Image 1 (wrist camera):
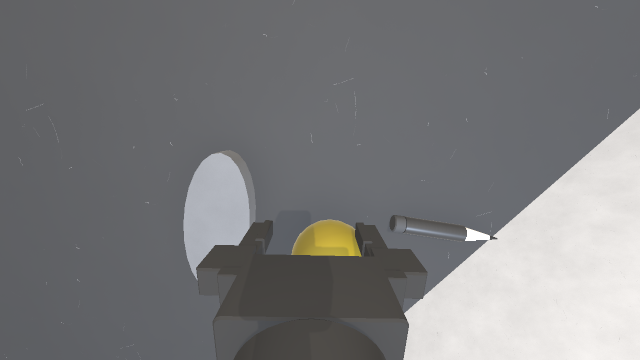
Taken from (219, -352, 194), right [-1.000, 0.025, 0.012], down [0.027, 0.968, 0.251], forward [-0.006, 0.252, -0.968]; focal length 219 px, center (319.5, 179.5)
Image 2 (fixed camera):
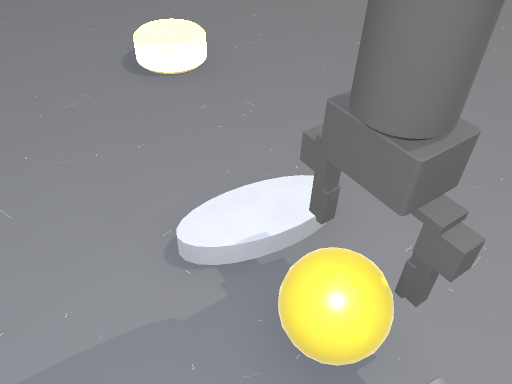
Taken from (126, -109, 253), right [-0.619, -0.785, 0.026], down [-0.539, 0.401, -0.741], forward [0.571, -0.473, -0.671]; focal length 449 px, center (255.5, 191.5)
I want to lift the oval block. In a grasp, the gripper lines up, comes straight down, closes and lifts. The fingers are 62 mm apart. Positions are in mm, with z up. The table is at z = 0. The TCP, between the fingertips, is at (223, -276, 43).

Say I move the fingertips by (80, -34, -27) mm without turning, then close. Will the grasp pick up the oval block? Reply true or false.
true
